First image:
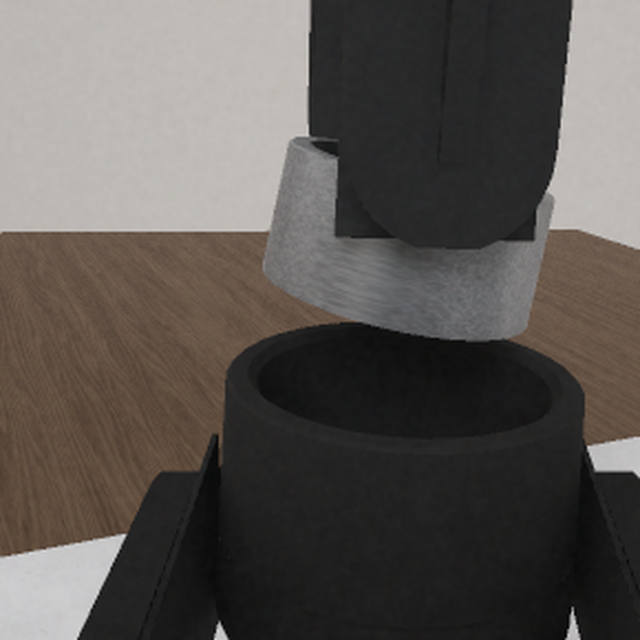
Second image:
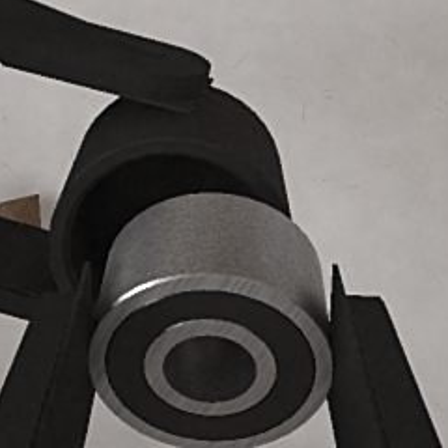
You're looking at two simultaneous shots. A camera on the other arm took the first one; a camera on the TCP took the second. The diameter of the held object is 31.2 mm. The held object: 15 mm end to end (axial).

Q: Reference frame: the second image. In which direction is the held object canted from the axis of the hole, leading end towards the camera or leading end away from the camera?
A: Towards

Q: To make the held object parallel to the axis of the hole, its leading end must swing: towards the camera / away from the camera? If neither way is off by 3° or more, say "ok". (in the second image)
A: Away

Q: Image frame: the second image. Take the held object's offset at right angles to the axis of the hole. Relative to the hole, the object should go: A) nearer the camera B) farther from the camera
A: B

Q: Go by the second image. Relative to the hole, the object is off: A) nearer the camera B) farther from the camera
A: A
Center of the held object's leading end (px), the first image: (394,290)
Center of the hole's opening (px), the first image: (405,371)
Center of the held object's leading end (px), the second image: (213,280)
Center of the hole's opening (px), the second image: (171,252)
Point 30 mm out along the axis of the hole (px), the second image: (156,408)
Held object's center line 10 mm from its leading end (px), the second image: (211,338)
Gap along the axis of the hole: 7 mm
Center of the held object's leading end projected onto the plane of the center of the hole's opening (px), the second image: (213,250)
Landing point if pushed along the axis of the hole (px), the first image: (391,352)
